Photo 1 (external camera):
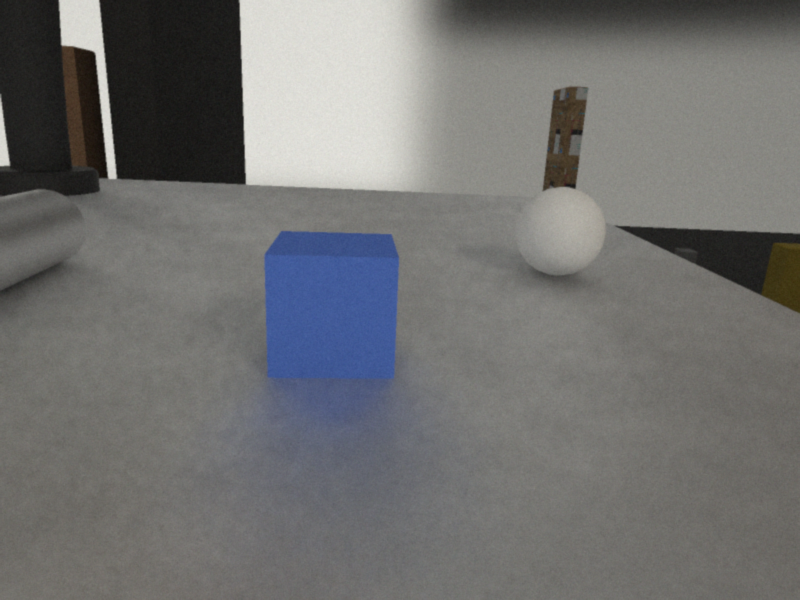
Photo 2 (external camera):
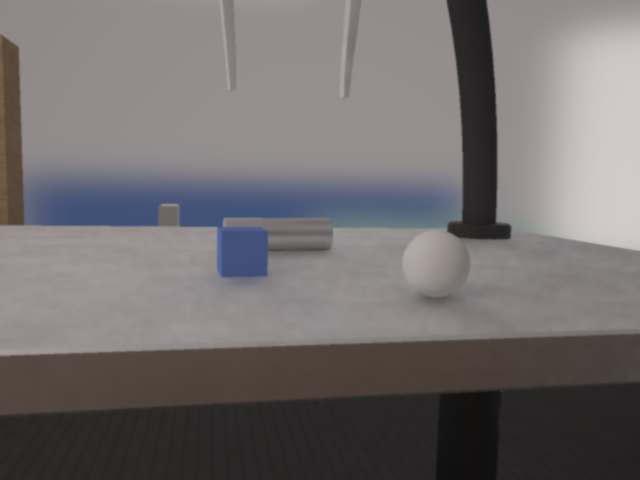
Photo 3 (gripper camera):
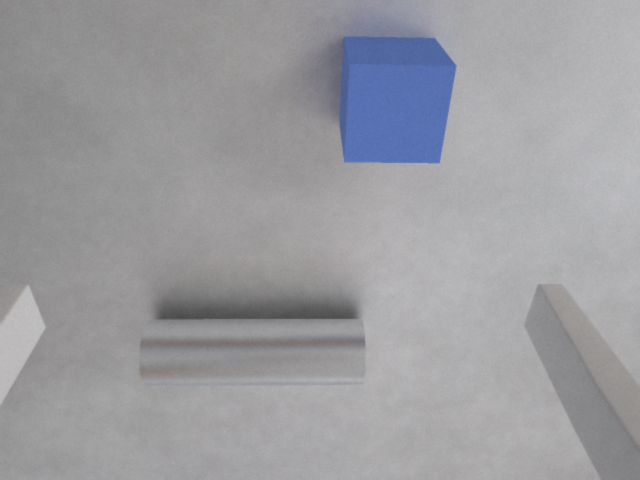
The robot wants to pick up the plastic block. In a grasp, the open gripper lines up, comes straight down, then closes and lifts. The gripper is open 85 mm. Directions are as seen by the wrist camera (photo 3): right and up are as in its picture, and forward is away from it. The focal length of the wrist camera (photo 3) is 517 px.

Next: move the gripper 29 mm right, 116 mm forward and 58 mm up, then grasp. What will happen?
It's held firmly, and lifts cleanly.

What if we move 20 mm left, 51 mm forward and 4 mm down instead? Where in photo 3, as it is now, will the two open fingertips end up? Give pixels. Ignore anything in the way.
(65, 296) and (380, 295)

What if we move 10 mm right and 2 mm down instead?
(97, 316) and (589, 315)

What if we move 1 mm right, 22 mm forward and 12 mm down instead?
(98, 350) and (495, 348)
